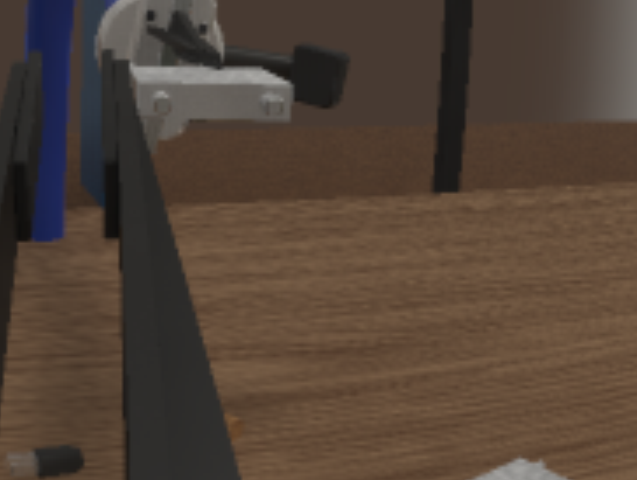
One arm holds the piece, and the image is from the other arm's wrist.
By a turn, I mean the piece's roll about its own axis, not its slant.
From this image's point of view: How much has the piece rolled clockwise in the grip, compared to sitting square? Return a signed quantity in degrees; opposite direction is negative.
-12
